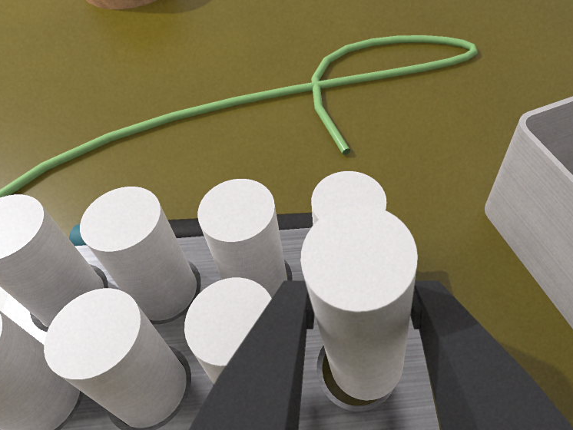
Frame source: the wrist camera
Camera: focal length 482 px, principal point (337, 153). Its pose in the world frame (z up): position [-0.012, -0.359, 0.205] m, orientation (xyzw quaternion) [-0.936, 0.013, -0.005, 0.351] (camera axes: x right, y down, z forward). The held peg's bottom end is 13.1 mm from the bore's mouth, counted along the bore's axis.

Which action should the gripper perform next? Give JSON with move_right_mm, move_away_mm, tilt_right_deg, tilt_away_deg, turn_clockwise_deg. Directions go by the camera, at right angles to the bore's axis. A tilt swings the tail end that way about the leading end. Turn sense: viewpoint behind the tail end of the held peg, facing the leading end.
{"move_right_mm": -2.9, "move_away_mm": 1.5, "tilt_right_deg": 4, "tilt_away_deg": 3, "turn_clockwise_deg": 0}
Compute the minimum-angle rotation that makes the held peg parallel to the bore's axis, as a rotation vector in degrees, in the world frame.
[-2, 4, 0]
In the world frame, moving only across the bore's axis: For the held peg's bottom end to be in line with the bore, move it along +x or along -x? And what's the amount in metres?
0.0026 m -x
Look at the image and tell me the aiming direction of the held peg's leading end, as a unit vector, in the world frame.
[0.07, 0.04, -1.00]
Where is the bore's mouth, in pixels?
(357, 366)
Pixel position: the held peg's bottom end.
(366, 359)
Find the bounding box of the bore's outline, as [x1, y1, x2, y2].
[322, 331, 392, 405]
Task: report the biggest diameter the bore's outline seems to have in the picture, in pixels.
74
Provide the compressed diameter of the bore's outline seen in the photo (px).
70
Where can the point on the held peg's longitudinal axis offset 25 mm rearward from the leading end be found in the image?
(364, 335)
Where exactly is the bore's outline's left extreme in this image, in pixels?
(322, 361)
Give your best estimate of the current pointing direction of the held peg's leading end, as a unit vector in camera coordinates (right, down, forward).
[0.07, 0.63, 0.78]
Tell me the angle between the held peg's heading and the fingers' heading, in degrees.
52
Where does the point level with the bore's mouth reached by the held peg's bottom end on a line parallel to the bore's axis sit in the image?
(364, 372)
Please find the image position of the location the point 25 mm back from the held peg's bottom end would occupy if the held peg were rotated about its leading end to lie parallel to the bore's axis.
(370, 331)
